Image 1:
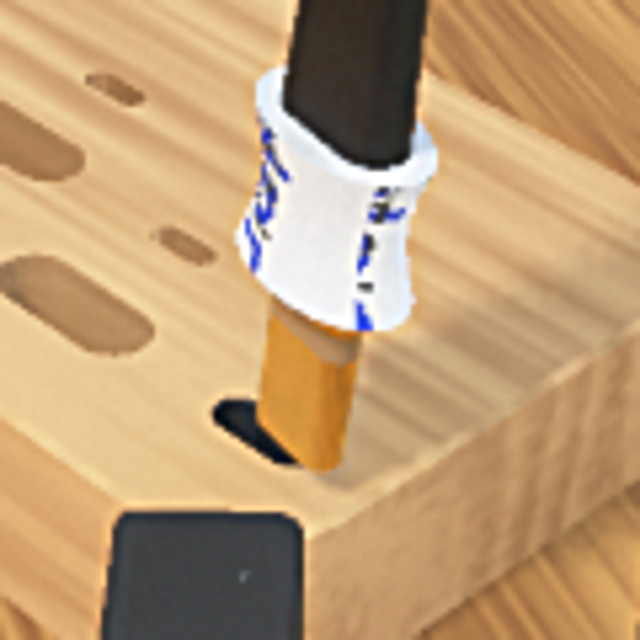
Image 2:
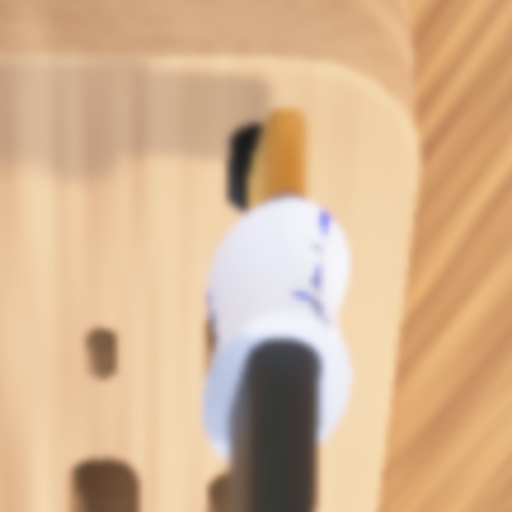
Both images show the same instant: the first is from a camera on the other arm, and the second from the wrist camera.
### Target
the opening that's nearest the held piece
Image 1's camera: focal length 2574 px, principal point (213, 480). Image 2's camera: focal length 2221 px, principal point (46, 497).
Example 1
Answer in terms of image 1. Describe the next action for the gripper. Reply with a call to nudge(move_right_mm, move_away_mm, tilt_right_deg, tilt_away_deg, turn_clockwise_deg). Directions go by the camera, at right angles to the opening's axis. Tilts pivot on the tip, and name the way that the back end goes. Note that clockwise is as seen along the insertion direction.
nudge(-2.9, 5.0, -2, 1, -10)
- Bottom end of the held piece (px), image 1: (298, 438)
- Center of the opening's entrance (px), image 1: (263, 431)
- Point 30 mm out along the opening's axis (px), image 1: (290, 125)
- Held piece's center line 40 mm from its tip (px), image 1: (362, 9)
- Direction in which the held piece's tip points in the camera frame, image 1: [-0.09, 0.75, 0.66]
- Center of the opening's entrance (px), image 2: (253, 169)
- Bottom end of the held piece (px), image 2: (278, 149)
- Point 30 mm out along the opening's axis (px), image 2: (252, 415)
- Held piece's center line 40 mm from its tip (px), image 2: (272, 486)
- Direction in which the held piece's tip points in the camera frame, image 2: [0.08, -0.73, 0.68]
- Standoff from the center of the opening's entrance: 3.7 mm
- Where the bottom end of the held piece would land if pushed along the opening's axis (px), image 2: (278, 121)
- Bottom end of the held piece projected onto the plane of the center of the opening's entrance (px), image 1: (295, 472)
